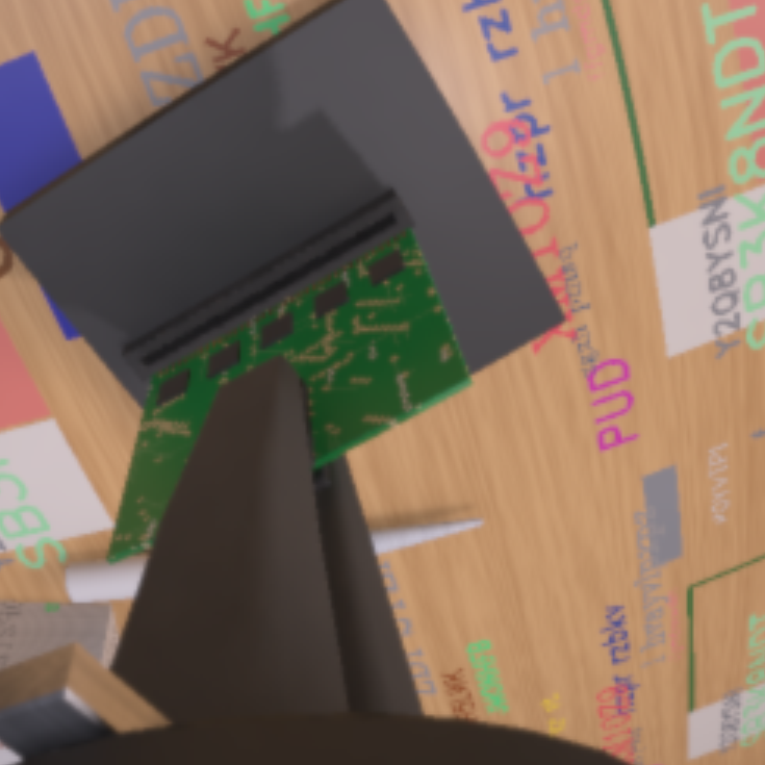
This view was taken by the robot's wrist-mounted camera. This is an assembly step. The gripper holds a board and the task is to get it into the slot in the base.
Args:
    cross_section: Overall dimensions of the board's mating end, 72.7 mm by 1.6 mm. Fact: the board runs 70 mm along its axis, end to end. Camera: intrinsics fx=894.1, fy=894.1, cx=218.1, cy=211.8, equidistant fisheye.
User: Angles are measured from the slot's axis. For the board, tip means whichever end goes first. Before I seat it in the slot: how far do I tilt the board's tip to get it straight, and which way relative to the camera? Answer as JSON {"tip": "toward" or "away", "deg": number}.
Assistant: {"tip": "toward", "deg": 2.4}
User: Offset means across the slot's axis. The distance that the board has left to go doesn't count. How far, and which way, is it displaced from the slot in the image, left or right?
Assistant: 3 mm right
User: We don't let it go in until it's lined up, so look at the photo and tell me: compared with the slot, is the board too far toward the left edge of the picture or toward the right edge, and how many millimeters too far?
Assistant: Toward the right edge, 3 mm
